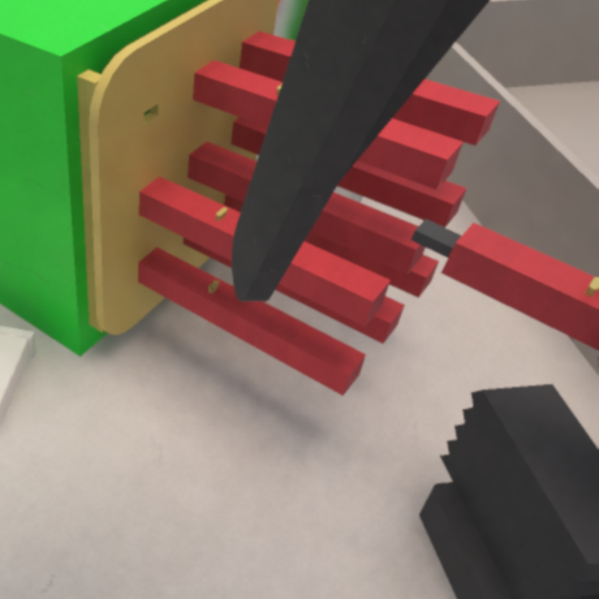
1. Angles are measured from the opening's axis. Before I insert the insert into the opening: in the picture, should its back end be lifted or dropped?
Lifted

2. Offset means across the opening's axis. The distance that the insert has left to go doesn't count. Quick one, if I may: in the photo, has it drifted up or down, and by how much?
Down, 1.3 mm

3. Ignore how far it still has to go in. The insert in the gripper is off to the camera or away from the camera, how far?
Away from the camera, 2.2 mm.

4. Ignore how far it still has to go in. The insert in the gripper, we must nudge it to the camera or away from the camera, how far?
To the camera, 2.2 mm.
